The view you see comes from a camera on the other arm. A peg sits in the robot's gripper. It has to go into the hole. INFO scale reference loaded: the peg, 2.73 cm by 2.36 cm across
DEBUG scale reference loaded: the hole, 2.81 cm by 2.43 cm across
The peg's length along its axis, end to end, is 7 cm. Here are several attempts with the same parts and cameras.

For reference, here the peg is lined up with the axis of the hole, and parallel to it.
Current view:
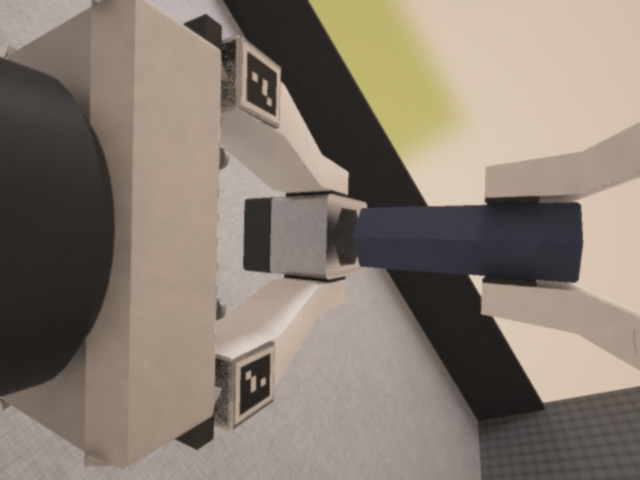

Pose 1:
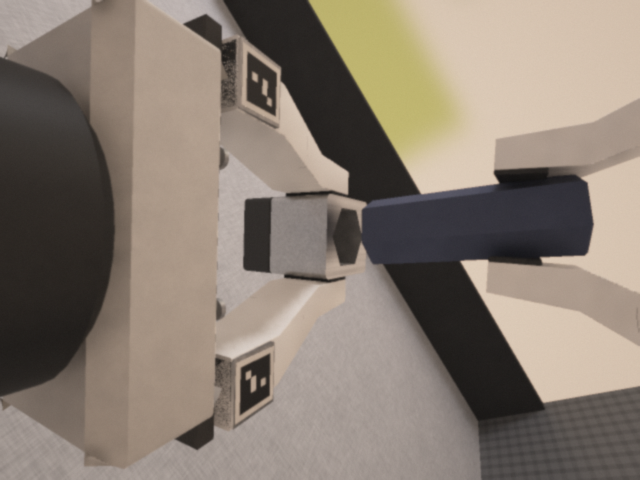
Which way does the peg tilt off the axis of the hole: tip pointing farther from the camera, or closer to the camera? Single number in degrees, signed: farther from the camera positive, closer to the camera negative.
-4

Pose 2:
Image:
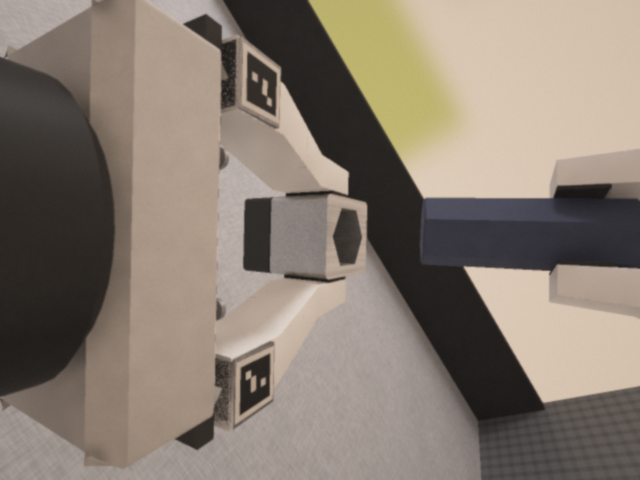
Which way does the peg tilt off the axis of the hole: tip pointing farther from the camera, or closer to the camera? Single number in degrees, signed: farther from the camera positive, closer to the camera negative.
-17

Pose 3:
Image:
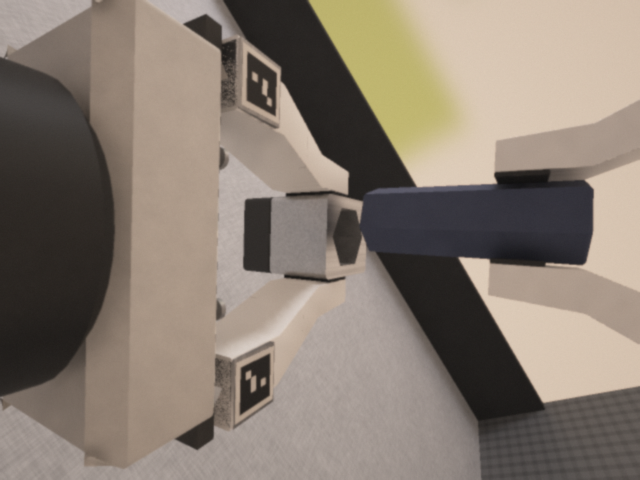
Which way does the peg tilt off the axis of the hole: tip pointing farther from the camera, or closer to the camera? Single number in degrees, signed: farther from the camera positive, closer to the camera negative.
0

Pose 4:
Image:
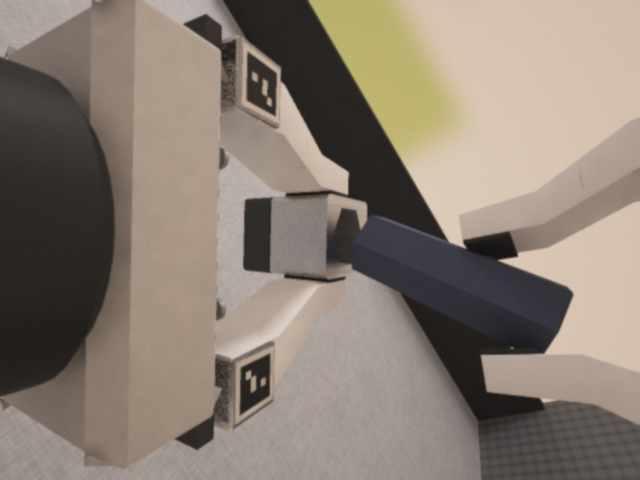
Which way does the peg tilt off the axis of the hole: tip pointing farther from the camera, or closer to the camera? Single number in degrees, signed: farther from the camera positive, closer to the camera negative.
0

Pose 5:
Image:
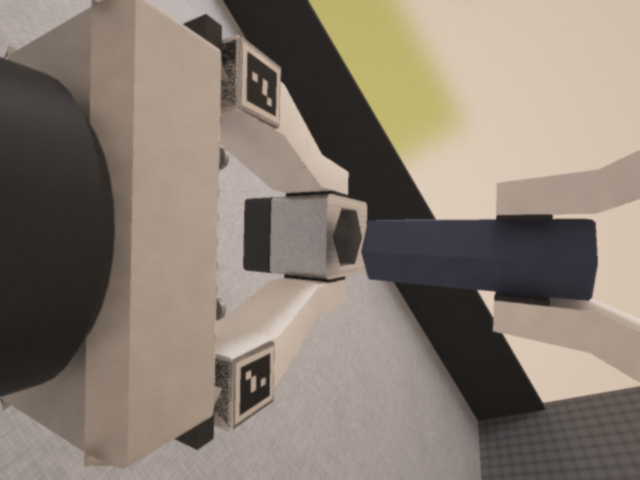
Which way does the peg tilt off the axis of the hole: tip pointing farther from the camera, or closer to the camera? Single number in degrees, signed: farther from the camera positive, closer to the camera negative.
0
